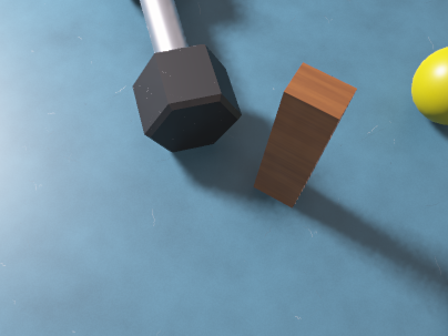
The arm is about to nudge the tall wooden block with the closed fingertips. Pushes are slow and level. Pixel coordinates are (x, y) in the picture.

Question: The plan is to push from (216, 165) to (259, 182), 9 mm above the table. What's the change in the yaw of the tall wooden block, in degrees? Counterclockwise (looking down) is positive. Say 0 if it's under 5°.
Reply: 18
